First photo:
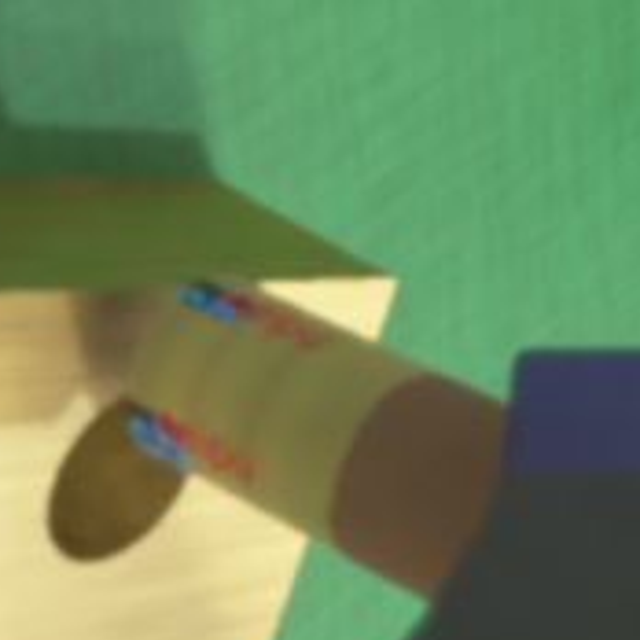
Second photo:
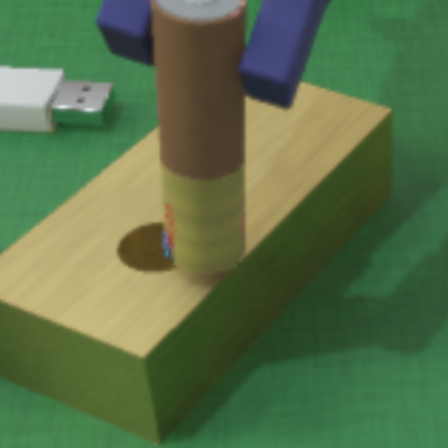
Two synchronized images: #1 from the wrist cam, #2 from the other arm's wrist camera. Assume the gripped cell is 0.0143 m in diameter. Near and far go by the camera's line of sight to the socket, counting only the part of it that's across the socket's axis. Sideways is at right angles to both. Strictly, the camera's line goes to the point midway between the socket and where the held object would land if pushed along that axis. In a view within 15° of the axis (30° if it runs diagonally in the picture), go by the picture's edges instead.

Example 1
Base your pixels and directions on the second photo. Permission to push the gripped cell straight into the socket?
No. Tilt the gripped cell's rear end 4.6° to the left and 2.1° further from the camera, pivoting on its tip. Shift the gripped cell 8.2 mm to the left and 6.8 mm further from the camera. Then push it straight in.
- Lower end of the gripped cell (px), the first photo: x=197, y=364
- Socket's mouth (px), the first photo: x=125, y=473
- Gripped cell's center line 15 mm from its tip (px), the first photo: x=344, y=439
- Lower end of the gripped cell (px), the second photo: x=205, y=249
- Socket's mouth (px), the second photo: x=158, y=246
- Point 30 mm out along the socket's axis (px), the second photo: x=135, y=106
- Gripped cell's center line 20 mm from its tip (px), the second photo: x=203, y=158
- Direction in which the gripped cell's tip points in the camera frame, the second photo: [-0.10, 0.72, 0.69]
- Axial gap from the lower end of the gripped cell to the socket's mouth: 3.4 mm
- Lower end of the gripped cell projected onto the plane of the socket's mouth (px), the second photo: x=207, y=263
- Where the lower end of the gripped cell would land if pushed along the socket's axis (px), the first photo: x=166, y=345

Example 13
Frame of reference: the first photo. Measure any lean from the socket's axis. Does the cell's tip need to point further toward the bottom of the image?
No

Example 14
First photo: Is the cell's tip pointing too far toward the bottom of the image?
Yes
